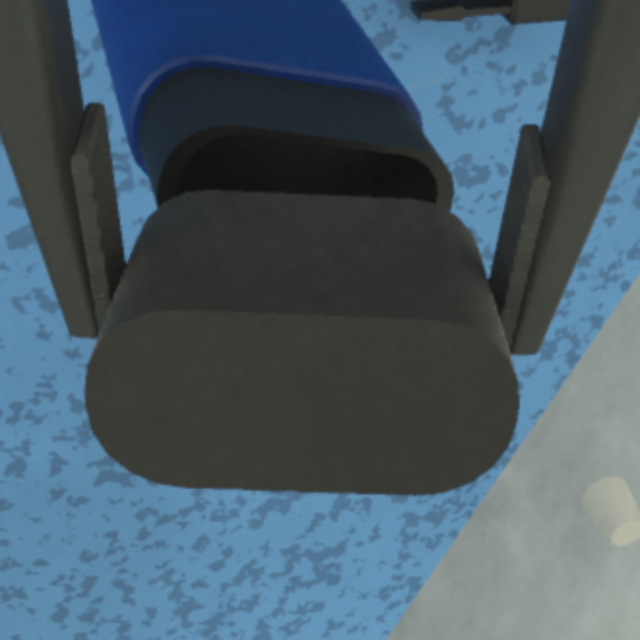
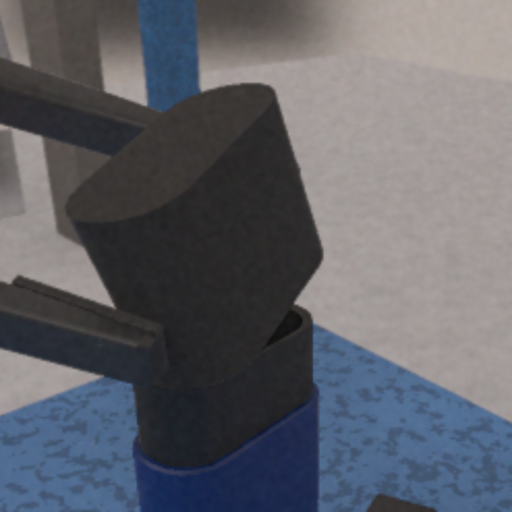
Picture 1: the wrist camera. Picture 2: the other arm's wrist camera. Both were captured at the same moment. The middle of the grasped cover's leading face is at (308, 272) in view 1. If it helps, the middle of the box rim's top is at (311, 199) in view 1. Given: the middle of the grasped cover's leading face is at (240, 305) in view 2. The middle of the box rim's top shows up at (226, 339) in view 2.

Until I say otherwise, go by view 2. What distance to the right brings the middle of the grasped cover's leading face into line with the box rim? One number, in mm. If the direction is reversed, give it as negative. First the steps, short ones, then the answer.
Leading end at (240, 305), box rim at (226, 339)
Gap along the axis ≈ 9.6 mm
Pushed straight on, it lands at (242, 350)
Its miss has a component of 15.0 px to the right
Scale that way ≈ 5.18 px/mm
Offset = 15.0 / 5.18 = 2.9 mm
So: -2.9
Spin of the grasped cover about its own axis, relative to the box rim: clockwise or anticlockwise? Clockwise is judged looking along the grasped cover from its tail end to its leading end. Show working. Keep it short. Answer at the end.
Across its leading end, its midline runs from (192, 302) to (291, 309)
Matched to the box rim, that would run from (199, 295) to (284, 316)
So it's rolled about 12° anticlockwise
So: anticlockwise
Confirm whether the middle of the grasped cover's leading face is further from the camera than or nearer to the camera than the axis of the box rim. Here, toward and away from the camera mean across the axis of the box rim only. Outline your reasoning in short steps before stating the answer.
View 2: leading end at (240, 305), box rim at (226, 339)
View 1: leading end at (308, 272), box rim at (311, 199)
Let g be the gap along the axis, d the offset away from view 2's camera, and s the offset to the right in view 2
s ≈ 2.9 mm
In view 2 it looks 6.2 mm out along the axis: 0.89 g + 0.46 d = 6.2
In view 1 it looks -4.6 mm across the axis (right is positive): 0.99 d + 0.13 s = -4.6
Solving: g = 9.6 mm, d = -5.0 mm
So: nearer
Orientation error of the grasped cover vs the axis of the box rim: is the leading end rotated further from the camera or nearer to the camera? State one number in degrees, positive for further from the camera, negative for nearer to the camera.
8
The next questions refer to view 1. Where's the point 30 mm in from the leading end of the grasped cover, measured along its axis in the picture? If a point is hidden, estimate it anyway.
(303, 393)
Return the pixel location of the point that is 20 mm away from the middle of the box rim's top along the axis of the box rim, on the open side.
(353, 284)
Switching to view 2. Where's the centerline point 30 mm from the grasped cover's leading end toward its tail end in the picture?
(182, 160)
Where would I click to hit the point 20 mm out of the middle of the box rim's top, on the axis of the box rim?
(221, 243)
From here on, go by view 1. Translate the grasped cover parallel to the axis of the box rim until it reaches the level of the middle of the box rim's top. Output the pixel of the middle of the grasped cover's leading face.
(291, 233)
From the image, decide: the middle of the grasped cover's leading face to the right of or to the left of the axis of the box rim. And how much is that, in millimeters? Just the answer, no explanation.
left, 4.5 mm
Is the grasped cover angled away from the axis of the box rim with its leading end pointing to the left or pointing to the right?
right
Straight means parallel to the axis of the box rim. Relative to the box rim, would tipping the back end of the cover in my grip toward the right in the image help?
Yes
